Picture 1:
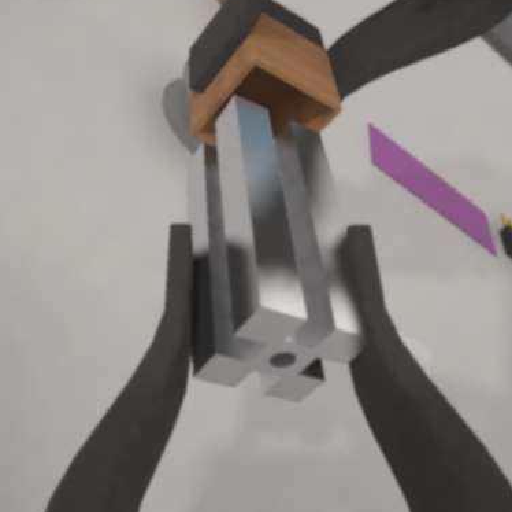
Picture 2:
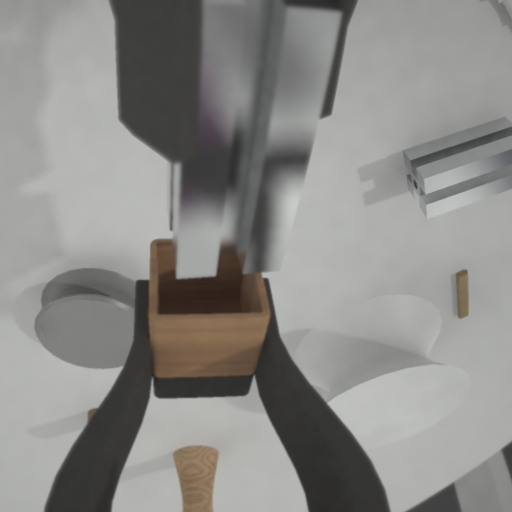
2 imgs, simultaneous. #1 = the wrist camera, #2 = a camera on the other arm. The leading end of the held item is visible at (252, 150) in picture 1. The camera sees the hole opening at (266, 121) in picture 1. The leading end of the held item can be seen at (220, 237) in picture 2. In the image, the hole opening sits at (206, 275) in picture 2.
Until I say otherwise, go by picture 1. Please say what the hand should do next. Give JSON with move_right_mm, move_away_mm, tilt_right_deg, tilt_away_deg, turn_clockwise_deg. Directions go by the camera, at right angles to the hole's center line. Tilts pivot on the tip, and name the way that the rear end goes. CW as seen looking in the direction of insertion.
{"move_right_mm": 3.5, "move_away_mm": -0.3, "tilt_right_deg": -2, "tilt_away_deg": 3, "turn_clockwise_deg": 5}
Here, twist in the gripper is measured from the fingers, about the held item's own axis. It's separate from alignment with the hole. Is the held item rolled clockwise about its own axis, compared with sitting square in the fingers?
yes
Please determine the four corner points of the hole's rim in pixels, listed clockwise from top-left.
(255, 64), (335, 110), (275, 170), (197, 132)
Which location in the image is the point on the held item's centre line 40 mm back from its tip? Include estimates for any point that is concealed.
(275, 308)
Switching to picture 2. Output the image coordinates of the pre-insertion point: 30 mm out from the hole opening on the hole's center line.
(215, 151)
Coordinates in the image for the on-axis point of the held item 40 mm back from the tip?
(241, 48)
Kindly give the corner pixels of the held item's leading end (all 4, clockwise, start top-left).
(166, 207), (256, 202), (279, 271), (176, 278)
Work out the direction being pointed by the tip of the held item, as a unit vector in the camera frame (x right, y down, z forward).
[-0.01, 0.67, 0.74]
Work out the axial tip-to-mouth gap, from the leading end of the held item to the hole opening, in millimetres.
8.4 mm
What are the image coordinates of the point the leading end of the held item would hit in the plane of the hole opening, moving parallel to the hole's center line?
(217, 266)
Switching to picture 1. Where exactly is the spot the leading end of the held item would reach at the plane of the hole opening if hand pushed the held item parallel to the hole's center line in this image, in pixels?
(249, 124)
